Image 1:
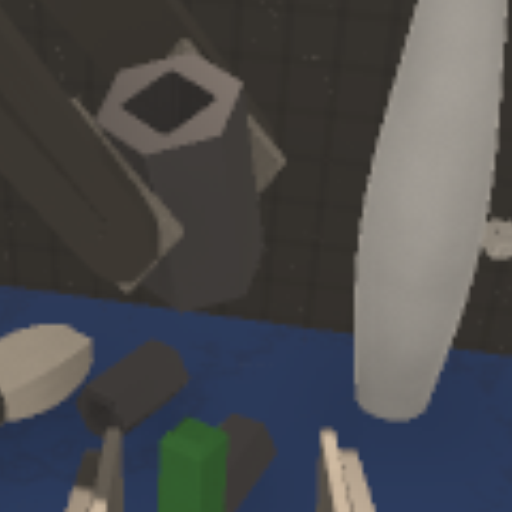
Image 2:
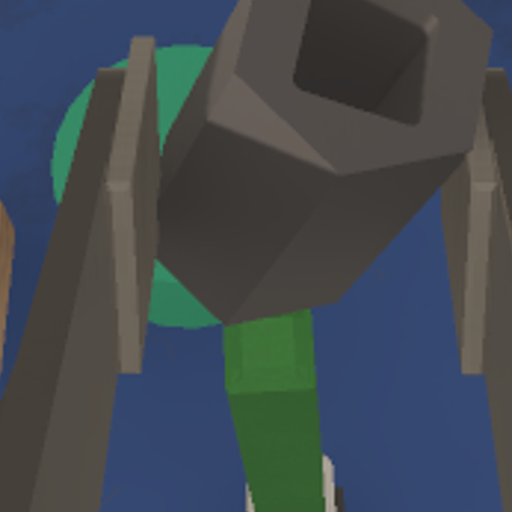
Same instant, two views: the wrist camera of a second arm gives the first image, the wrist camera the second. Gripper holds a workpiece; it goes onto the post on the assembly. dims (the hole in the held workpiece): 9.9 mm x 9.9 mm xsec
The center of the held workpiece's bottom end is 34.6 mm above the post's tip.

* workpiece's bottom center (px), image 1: [200, 264]
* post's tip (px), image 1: [194, 430]
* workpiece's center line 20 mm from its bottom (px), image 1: [182, 170]
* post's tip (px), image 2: [267, 342]
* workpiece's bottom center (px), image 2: [249, 219]
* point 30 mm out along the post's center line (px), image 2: [252, 239]
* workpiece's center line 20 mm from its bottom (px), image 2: [317, 123]
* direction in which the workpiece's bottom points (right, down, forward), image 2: [-0.28, 0.44, 0.85]
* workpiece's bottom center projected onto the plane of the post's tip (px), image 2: [267, 342]
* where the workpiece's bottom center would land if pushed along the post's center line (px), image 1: [194, 430]

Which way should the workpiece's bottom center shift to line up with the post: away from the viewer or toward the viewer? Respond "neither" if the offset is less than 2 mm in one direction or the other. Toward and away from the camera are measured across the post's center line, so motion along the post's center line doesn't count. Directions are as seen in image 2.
neither

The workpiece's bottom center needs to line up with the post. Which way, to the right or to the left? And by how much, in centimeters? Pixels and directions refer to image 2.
0.00 cm

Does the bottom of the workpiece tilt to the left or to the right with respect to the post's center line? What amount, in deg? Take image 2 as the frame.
18 degrees left

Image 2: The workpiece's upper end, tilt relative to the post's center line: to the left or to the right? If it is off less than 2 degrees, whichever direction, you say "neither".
right

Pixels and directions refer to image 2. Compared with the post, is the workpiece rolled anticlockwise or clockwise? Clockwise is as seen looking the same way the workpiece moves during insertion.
clockwise

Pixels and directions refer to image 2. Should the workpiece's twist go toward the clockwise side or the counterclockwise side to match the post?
counterclockwise

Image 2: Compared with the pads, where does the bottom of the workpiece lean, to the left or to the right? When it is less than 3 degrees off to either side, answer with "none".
left
